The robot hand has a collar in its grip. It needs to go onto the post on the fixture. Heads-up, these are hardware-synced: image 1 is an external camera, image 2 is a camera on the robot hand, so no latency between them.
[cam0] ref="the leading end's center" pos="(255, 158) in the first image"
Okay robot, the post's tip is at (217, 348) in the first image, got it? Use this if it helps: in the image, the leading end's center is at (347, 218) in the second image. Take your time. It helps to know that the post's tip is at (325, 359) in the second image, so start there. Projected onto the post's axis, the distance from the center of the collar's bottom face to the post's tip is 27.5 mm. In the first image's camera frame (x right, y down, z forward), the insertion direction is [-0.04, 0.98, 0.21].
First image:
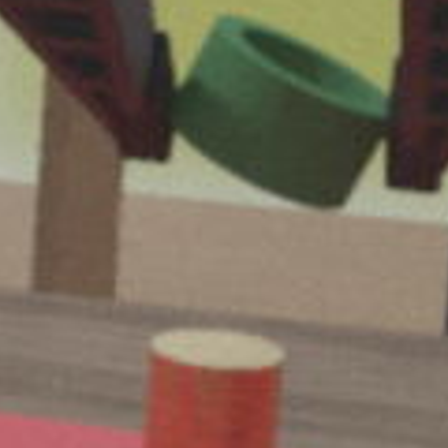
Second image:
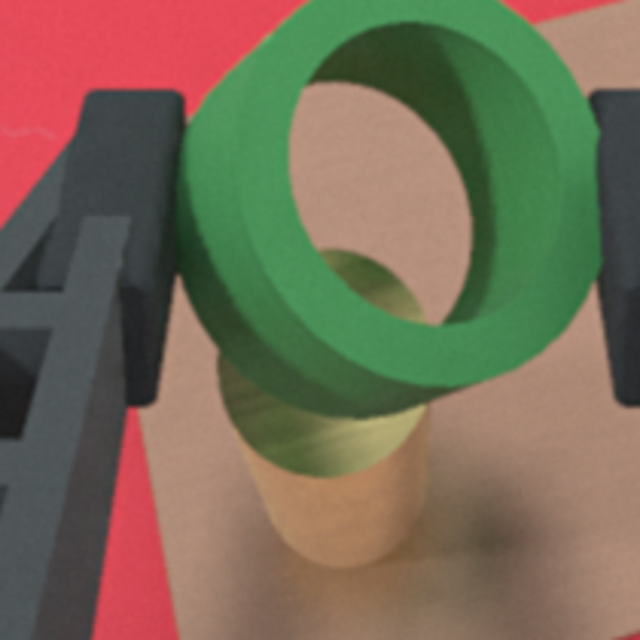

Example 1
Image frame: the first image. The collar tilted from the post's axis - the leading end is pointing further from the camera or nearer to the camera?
Further

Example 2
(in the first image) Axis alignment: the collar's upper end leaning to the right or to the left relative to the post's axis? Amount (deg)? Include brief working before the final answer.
Leading end at (255, 158)
10 mm back along its center line: (288, 98)
If it were straight, that would be at (261, 89)
The difference has a component of 27.9 px to the right
At about 7.16 px/mm, that's 27.9 / 7.16 = 3.9 mm
Its upper end leans asin(3.9 / 10) = 23° that way, so its leading end points to the left
Answer: Right, 23°

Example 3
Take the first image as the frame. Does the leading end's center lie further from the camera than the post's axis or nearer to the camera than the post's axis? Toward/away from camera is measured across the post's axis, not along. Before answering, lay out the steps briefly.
Leading end at (255, 158), post at (217, 348)
Gap along the axis ≈ 27.5 mm
Pushed straight on, it lands at (239, 342)
Its miss has a component of 8.0 px further from the camera
Scale that way ≈ 1.92 px/mm
Offset = 8.0 / 1.92 = 4.2 mm
Answer: Further

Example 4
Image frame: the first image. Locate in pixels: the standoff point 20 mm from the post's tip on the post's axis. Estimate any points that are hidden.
(228, 213)

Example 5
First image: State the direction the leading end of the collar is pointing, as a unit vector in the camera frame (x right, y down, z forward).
[-0.41, 0.85, 0.33]

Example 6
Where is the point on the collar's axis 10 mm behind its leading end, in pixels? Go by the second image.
(398, 186)

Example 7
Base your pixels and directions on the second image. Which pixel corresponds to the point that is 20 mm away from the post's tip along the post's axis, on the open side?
(315, 303)

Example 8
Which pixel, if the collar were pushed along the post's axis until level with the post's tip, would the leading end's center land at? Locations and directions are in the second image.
(355, 305)
